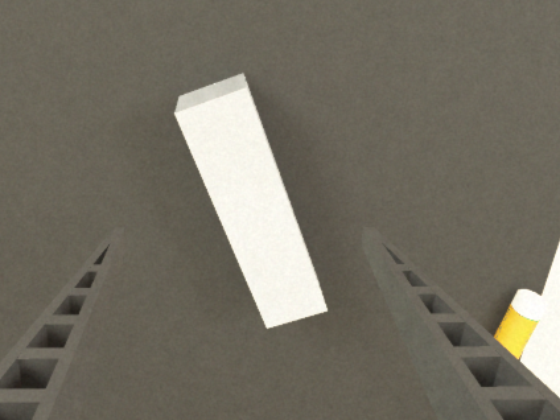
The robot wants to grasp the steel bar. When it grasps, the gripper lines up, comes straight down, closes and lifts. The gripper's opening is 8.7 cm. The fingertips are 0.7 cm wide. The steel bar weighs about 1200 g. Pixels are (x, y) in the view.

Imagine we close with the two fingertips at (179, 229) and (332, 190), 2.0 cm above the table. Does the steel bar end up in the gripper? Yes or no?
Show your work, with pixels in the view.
Way in: clear.
The fingers overlap it by 0.9 cm from their tips.
Width at the pads: 3.7 cm
Once gripped, the pads press on it about 5° from head-on.
Weight: about 1200 g
Center of mass: (255, 206), 0.2 cm horizontally from the middle of where it's gripped
The pads can hold that.
Answer: Yes
